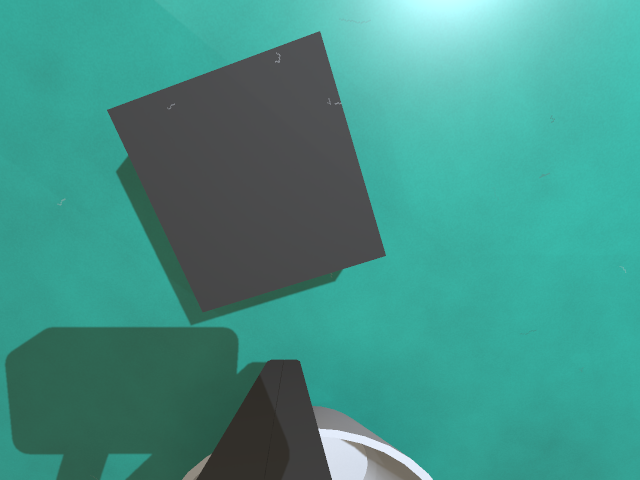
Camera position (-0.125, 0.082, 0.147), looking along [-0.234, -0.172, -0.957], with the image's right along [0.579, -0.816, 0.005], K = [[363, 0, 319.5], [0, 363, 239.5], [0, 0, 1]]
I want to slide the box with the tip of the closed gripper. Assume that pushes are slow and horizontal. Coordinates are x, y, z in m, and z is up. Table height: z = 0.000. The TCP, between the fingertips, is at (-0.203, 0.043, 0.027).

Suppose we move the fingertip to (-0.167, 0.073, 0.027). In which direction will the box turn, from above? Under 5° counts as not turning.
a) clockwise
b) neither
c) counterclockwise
b
